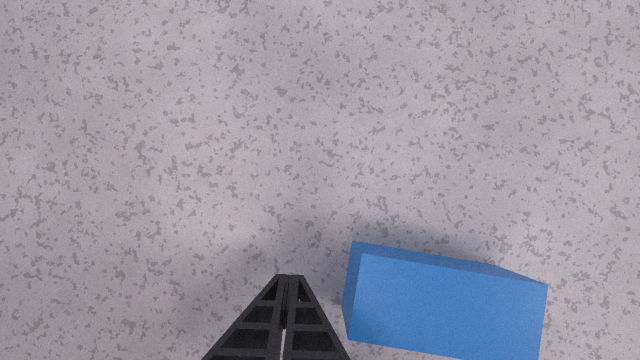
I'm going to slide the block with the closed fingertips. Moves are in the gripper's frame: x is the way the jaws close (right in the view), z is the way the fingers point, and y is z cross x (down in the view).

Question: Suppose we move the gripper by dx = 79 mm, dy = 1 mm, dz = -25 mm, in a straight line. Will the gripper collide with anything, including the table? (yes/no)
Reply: yes
